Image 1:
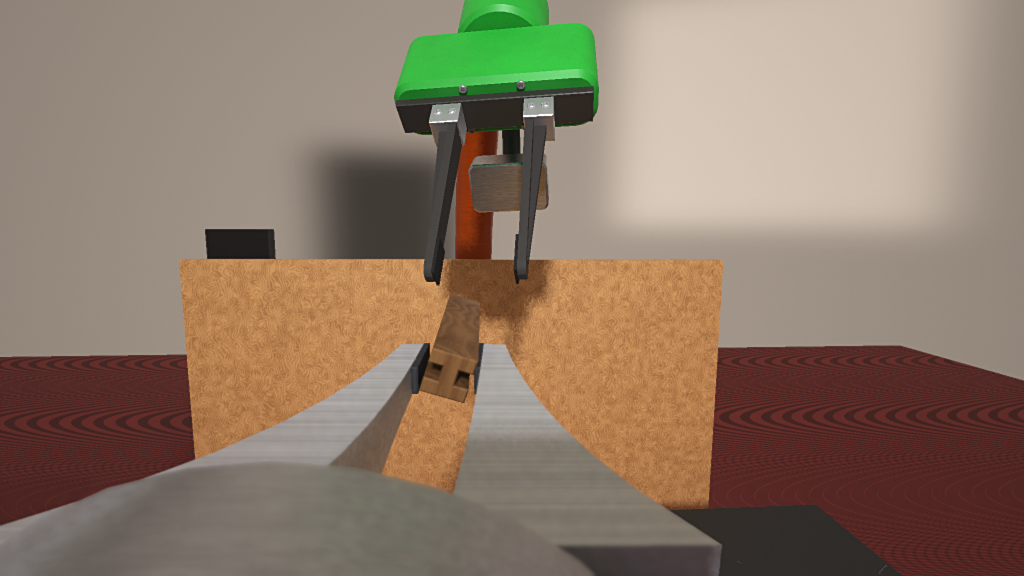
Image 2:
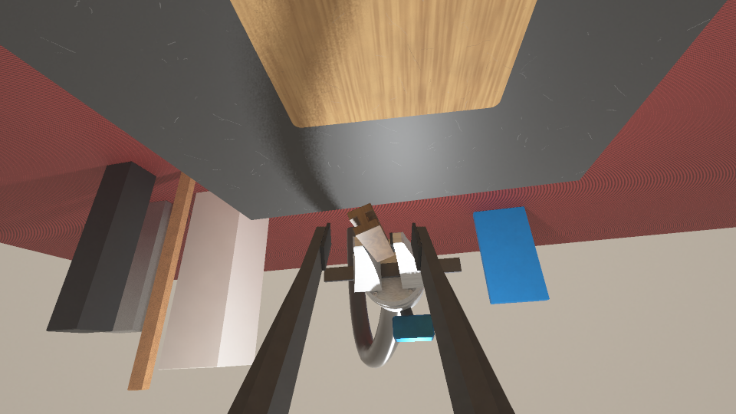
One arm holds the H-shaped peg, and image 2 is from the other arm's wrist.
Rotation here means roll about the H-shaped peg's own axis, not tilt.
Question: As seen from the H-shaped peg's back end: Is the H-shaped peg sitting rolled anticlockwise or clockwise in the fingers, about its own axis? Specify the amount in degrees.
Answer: clockwise, 18 degrees
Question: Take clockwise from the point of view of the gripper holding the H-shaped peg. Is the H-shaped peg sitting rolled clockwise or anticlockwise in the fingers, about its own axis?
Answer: clockwise
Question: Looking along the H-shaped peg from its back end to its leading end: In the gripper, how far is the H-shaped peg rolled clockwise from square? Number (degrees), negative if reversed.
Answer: 18
